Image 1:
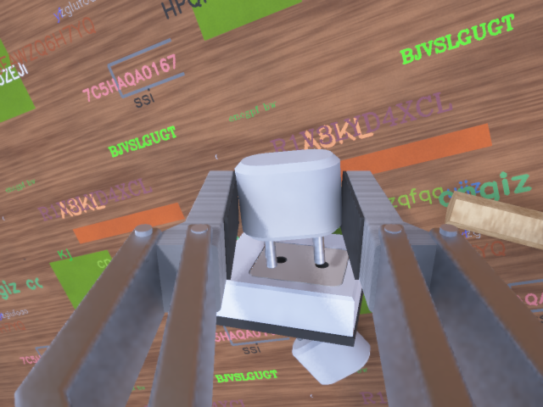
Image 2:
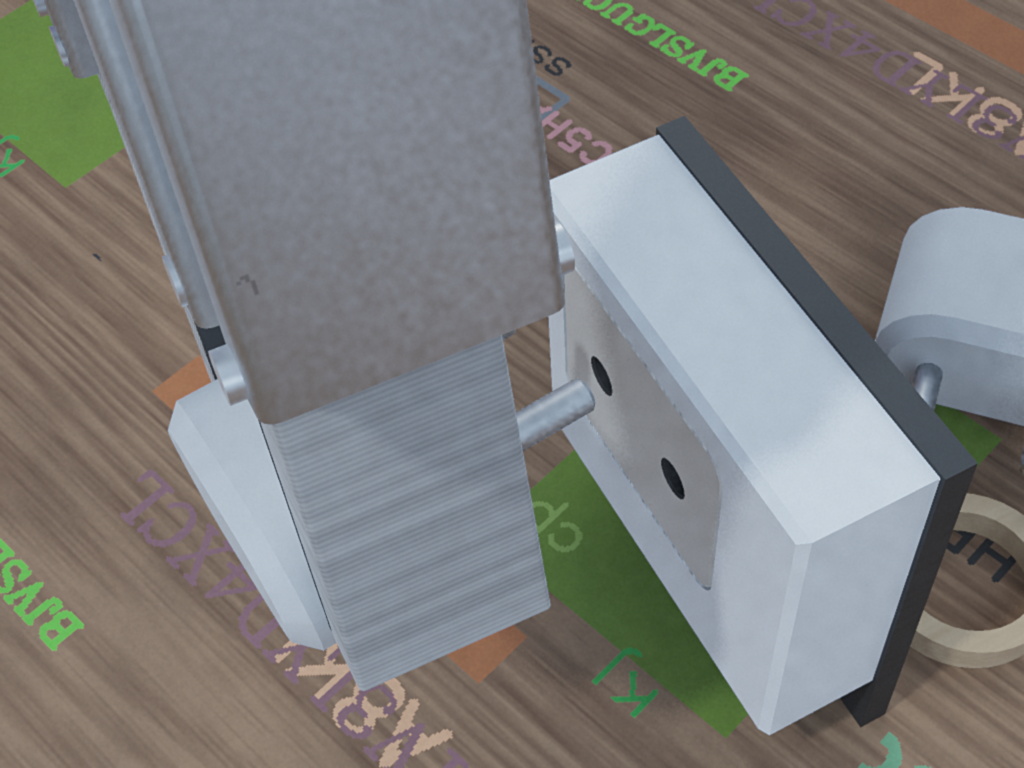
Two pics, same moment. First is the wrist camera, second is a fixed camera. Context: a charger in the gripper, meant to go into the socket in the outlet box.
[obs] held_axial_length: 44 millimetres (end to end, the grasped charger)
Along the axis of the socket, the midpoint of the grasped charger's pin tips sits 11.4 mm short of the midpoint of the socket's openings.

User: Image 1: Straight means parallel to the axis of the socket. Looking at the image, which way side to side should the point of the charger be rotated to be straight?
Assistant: Left
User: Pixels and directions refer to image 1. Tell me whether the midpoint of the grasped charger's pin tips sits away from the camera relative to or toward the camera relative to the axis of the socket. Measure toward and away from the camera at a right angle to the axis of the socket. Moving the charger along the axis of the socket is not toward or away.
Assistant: toward
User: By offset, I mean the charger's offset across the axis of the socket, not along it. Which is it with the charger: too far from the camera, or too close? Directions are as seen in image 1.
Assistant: Too close to the camera, 21 mm.
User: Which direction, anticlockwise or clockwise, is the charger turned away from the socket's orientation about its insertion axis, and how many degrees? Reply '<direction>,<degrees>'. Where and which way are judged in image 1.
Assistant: anticlockwise,16
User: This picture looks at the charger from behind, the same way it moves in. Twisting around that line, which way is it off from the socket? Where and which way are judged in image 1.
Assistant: Counterclockwise.
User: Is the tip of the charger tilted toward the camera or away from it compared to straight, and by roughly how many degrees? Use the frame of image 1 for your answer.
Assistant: Toward the camera, 3°
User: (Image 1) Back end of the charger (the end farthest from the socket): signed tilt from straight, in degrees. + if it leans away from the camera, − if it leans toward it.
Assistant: 3°
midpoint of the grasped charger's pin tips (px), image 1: [295, 264]
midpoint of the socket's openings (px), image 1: [300, 262]
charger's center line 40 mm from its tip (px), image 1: [287, 167]
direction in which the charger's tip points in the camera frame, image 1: [0.09, 0.93, 0.34]
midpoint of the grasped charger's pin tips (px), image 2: [547, 353]
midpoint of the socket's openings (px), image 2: [636, 426]
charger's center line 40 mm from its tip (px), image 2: [258, 516]
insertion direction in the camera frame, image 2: [0.89, -0.40, 0.23]
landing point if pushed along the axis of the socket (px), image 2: [628, 317]
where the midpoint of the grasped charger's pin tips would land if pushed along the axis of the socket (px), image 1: [296, 288]
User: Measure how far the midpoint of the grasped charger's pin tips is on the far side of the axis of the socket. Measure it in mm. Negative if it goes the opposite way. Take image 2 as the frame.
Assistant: -16
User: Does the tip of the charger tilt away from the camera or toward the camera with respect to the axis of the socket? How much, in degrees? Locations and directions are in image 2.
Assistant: away, 1°
